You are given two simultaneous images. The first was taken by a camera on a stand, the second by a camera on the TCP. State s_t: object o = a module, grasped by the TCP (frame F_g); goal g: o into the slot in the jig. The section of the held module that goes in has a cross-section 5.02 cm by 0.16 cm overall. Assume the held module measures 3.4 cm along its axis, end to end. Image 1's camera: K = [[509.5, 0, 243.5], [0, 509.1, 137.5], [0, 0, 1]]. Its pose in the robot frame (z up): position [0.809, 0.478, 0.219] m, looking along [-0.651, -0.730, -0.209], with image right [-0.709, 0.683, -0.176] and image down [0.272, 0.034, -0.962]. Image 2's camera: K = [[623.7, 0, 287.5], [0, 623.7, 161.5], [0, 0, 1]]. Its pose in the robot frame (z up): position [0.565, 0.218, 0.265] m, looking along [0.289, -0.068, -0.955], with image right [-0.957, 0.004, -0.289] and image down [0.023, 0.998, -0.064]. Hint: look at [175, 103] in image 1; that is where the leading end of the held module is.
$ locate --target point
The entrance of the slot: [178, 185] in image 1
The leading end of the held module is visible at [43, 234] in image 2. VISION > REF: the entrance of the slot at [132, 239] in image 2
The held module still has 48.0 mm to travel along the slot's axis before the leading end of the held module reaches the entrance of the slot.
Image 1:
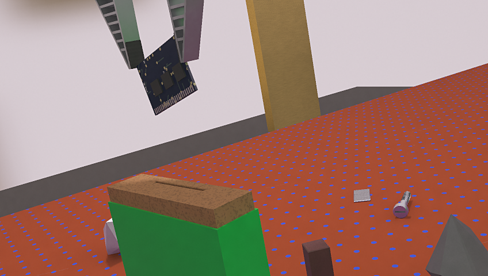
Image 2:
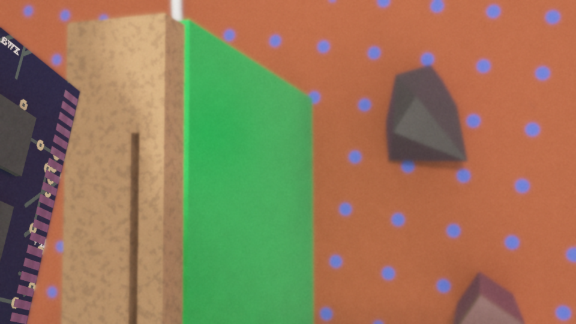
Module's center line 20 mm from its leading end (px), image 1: [163, 73]
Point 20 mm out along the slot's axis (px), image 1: [171, 153]
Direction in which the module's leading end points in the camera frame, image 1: [0.36, 0.93, -0.02]
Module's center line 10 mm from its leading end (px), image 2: [0, 217]
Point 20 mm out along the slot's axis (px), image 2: [81, 244]
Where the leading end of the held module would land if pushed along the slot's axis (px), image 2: [181, 224]
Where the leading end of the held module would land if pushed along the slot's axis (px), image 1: [191, 178]
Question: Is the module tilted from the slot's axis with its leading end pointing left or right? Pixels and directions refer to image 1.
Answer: Right
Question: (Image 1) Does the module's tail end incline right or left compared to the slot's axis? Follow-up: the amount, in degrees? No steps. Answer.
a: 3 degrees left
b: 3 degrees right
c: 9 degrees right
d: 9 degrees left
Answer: d
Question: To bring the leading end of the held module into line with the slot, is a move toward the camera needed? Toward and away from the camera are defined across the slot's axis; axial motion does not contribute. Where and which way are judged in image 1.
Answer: Yes
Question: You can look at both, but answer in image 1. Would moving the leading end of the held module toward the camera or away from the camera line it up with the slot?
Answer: Toward
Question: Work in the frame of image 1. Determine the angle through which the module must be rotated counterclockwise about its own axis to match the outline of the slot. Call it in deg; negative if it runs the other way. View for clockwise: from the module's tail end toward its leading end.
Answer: 1
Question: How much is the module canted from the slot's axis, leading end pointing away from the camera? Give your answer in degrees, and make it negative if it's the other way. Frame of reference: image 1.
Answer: -15
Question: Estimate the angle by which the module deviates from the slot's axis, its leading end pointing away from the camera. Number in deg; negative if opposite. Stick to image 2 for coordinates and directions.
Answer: 2
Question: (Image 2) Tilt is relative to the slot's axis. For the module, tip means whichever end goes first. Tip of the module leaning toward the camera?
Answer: No
